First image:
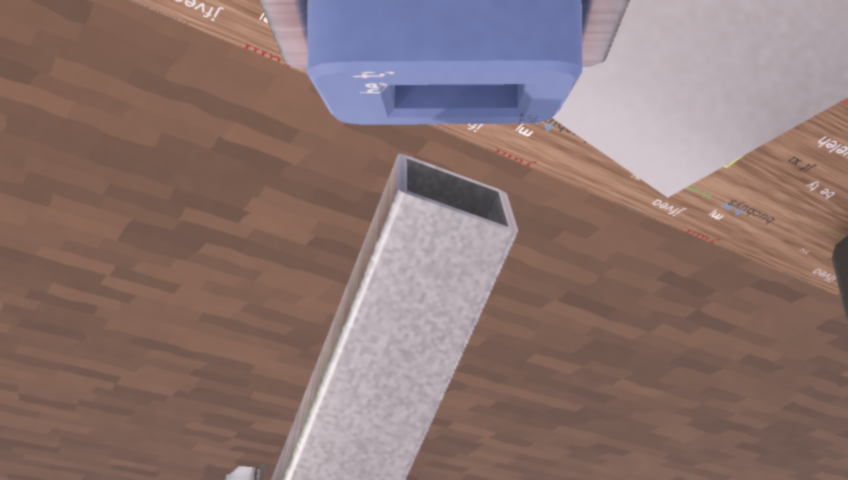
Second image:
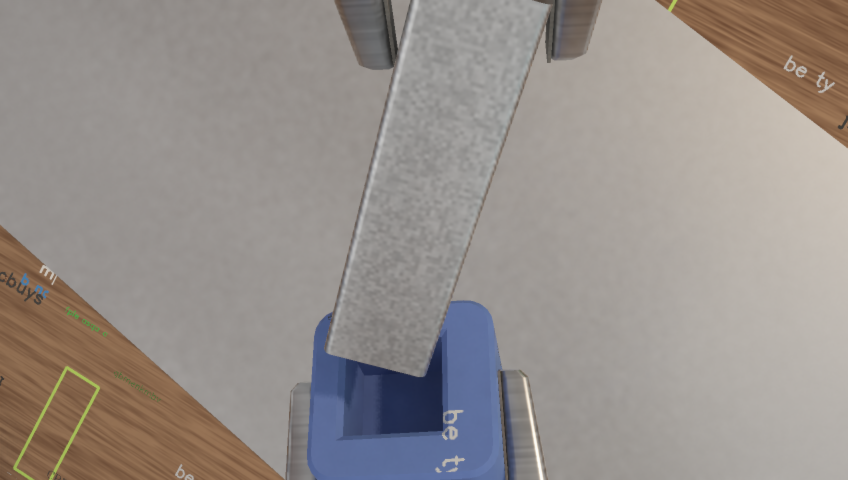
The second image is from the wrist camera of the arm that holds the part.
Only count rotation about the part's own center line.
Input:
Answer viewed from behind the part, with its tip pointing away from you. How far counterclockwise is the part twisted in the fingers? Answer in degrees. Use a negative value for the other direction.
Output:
-4.3
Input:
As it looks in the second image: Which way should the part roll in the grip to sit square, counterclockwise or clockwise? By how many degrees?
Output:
counterclockwise, 4.3°
